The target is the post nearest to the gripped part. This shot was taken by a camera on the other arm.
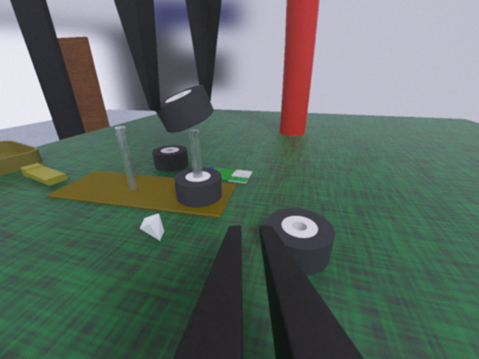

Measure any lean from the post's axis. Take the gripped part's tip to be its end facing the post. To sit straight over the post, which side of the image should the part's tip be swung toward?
Left

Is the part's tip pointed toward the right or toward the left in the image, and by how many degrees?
Toward the right, 22°

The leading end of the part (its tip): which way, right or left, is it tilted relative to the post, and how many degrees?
Right, 22°

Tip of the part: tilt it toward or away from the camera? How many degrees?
Toward, 4°

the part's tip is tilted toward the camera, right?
no

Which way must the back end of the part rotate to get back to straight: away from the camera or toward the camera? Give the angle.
Away from the camera, 4°

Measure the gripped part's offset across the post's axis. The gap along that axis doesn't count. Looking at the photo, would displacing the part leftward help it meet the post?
No

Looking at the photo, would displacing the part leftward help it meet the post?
No
